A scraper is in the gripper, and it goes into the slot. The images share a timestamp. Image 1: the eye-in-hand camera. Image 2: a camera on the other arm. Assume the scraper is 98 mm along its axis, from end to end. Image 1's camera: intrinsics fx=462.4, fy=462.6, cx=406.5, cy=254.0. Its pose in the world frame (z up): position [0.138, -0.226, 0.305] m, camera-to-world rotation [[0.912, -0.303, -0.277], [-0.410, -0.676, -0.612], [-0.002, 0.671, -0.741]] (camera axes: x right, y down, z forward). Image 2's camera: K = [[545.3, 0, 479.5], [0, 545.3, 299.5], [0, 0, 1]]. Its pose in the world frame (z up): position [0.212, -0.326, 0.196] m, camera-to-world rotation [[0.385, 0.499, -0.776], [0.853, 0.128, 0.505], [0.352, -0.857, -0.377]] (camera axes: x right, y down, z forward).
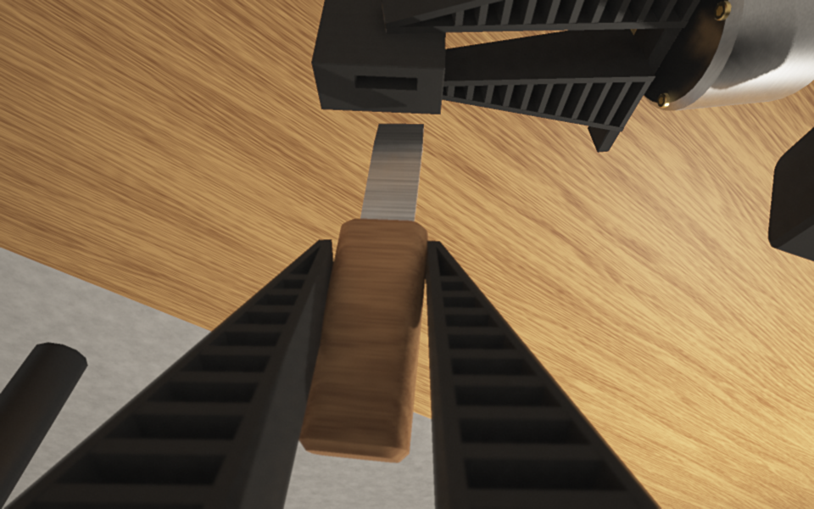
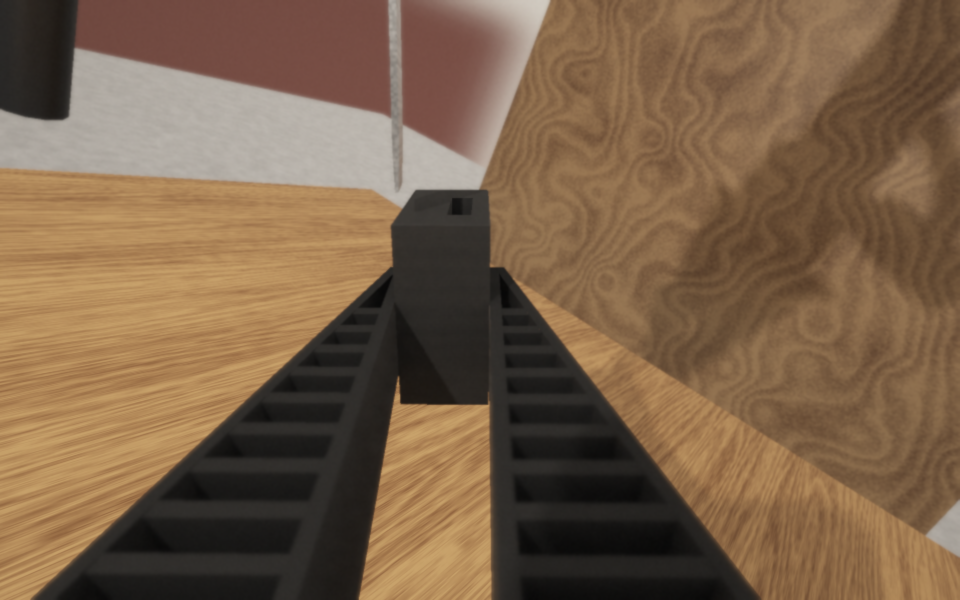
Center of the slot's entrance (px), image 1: (385, 83)
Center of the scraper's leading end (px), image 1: (401, 124)
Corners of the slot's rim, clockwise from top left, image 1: (353, 75), (417, 77), (417, 90), (355, 87)
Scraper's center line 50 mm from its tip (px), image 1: (381, 263)
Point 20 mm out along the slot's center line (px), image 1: (380, 134)
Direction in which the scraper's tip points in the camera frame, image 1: [0.10, -0.87, 0.48]
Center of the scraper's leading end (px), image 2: (398, 188)
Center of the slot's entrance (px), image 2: (460, 205)
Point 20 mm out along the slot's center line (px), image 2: (460, 106)
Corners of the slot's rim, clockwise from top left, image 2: (451, 197), (472, 198), (471, 215), (446, 215)
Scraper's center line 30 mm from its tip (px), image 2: (395, 24)
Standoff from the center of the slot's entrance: 4.4 mm
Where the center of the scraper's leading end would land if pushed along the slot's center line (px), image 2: (399, 210)
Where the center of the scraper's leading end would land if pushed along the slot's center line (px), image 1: (402, 113)
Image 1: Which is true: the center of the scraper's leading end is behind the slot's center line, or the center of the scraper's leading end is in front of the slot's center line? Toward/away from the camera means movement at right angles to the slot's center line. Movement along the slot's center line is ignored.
Behind
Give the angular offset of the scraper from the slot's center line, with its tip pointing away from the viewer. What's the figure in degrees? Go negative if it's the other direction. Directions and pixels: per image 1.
1
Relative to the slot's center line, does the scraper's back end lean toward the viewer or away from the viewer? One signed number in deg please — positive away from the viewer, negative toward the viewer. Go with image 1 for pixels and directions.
-1
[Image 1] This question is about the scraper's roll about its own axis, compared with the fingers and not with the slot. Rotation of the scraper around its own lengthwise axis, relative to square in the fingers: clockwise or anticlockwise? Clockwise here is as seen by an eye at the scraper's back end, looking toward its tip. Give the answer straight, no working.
Anticlockwise
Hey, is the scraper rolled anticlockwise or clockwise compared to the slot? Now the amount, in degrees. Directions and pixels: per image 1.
Anticlockwise, 5°
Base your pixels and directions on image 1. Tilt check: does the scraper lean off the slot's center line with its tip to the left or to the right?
Right
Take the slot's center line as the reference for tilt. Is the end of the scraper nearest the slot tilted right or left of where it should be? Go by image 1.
right
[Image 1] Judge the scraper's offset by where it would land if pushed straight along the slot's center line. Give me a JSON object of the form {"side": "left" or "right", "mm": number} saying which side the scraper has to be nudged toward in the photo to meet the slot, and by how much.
{"side": "left", "mm": 5.9}
